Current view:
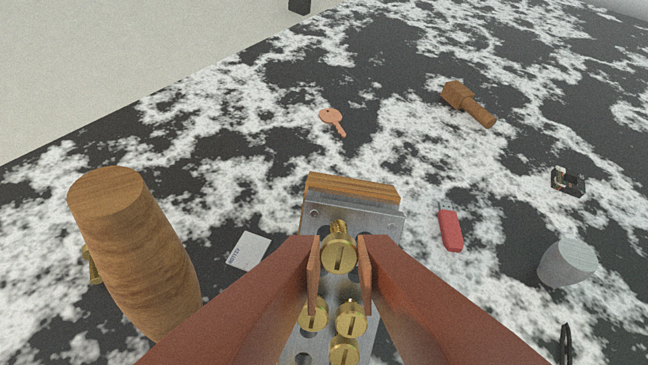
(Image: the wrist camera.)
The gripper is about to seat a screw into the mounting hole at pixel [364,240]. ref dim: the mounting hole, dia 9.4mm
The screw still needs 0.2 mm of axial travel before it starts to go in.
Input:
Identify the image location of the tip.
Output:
(338, 226)

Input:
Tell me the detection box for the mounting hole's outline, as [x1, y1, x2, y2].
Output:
[355, 231, 374, 249]

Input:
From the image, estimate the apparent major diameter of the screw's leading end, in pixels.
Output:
16 px

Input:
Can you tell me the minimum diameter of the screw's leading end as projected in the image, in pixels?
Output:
15 px

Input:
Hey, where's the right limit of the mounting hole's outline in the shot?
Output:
(374, 239)

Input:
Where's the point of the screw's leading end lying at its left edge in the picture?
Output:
(330, 227)

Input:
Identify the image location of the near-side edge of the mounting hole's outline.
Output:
(364, 231)

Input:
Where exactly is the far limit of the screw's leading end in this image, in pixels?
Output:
(339, 234)

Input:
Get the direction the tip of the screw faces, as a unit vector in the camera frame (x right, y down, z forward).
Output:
[0.04, -0.27, 0.96]

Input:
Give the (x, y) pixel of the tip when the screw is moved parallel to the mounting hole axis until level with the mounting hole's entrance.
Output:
(338, 226)

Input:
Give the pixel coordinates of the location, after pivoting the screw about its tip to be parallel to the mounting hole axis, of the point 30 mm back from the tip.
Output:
(339, 257)

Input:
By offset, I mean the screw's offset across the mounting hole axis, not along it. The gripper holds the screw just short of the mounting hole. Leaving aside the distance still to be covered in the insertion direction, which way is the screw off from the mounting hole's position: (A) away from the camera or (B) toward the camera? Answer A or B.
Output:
B

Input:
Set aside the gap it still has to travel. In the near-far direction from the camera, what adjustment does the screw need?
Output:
Move it farther from the camera.

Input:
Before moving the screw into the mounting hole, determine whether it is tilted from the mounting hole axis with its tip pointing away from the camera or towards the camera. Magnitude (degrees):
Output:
0°
